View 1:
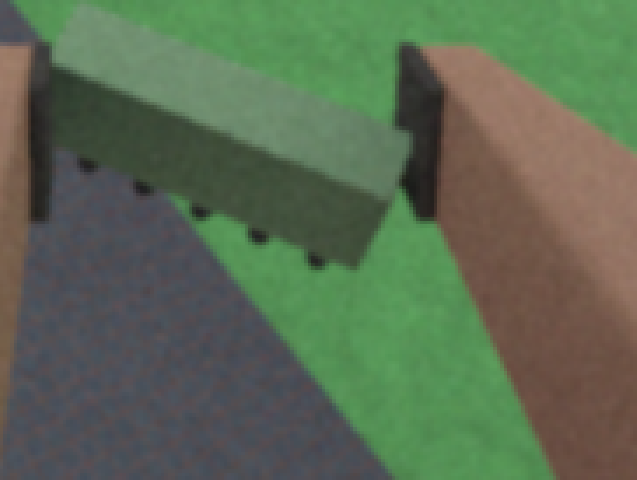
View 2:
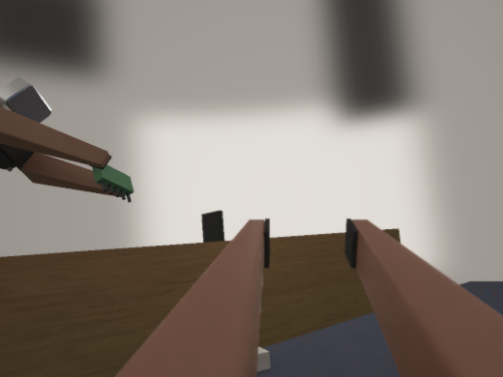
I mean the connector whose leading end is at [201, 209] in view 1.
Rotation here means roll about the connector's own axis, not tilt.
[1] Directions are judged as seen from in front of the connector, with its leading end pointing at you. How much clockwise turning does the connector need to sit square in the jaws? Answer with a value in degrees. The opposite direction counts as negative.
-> 23
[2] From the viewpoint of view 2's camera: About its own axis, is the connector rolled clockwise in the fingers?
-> no
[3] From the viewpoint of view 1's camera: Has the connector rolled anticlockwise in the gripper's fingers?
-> no
